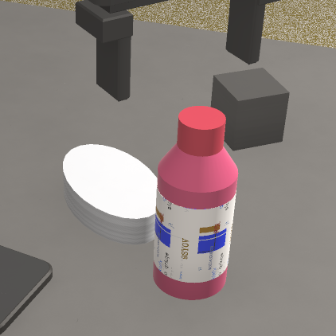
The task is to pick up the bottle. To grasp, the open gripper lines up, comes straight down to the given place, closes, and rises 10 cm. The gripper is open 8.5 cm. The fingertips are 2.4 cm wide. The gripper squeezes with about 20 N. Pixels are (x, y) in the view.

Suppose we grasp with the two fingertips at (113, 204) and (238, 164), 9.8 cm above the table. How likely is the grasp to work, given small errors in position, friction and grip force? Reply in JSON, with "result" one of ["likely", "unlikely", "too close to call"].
{"result": "unlikely"}
